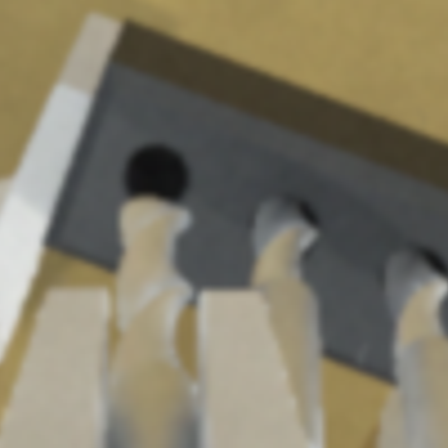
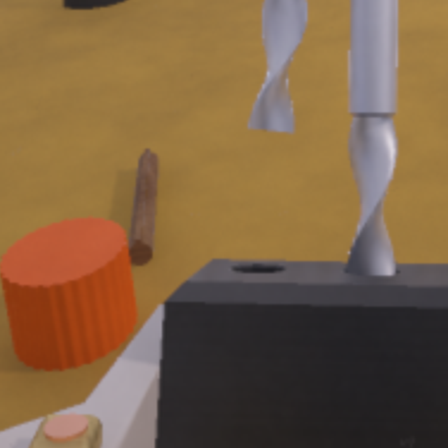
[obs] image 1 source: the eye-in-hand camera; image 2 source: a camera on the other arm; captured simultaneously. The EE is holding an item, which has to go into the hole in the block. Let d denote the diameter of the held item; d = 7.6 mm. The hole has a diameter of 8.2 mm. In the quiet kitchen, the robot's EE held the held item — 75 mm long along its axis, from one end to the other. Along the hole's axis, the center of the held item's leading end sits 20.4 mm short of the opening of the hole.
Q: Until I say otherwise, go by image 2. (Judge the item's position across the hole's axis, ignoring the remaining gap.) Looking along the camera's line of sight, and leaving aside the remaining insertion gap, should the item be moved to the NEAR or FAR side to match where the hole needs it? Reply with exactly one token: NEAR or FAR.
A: NEAR
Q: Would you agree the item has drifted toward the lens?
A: No
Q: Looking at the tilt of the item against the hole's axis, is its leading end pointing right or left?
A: left
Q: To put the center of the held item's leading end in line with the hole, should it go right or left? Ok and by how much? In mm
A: left, 1 mm
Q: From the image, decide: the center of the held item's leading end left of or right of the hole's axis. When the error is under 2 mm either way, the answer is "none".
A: none
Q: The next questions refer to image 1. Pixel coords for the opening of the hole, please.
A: (155, 178)
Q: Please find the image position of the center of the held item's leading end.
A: (155, 215)
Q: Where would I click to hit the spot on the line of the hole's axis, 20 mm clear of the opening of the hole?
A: (139, 241)
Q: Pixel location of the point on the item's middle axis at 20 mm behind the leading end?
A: (154, 292)
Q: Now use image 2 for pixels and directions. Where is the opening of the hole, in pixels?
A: (258, 268)
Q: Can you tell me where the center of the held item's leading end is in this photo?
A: (271, 130)
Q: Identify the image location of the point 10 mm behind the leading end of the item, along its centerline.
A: (278, 68)
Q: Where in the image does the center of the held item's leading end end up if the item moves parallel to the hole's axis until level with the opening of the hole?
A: (266, 265)
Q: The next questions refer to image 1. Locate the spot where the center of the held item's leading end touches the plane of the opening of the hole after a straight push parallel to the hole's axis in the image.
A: (170, 154)
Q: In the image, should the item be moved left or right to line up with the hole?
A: Left
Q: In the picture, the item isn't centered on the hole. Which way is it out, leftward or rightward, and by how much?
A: Rightward, 1 mm
